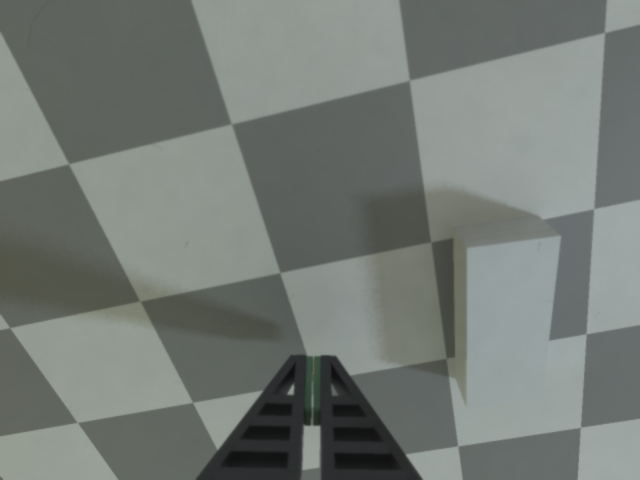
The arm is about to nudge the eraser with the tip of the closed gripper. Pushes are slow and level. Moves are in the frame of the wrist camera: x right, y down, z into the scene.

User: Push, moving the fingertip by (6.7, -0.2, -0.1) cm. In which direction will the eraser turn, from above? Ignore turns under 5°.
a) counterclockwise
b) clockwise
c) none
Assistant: a
